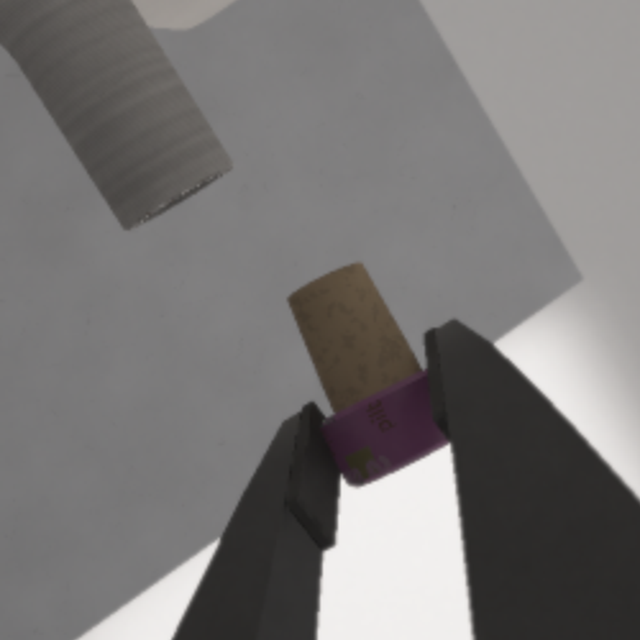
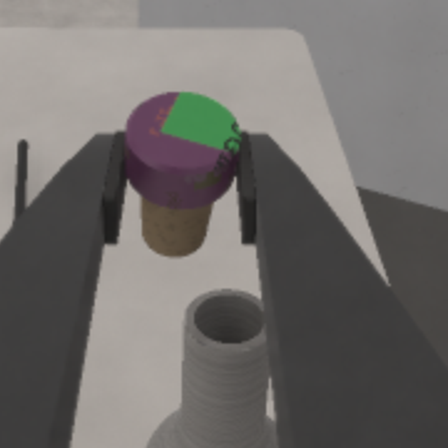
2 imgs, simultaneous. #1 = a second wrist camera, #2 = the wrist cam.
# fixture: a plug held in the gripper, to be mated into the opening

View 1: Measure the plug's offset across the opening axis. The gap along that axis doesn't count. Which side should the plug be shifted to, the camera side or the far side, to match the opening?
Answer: The far side, 2.6 mm.
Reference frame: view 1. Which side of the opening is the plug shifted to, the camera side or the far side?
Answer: The camera side, 2.6 mm.
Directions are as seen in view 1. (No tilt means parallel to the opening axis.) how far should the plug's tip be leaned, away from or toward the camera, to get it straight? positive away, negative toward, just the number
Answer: -13°
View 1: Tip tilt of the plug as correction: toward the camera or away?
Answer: As correction, the tip should be tilted 13° toward the camera.
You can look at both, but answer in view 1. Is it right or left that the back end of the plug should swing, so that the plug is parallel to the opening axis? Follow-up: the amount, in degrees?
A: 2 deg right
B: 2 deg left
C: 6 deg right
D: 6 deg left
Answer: C
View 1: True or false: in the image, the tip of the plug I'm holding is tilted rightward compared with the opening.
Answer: True
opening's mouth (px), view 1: x=181, y=199
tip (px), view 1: x=324, y=281
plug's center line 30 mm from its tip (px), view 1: x=402, y=441
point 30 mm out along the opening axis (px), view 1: x=274, y=346
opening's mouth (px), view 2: x=229, y=318
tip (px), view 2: x=174, y=231
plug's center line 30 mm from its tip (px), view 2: x=182, y=139
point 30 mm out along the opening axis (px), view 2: x=235, y=216
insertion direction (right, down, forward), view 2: [-0.03, 0.84, 0.54]
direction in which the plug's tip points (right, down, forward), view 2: [-0.07, 0.68, 0.73]
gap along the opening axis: 24.7 mm
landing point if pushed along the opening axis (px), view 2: x=172, y=314
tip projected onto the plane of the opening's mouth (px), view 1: x=248, y=157
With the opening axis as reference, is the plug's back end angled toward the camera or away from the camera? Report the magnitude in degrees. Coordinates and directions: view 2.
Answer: toward, 15 deg
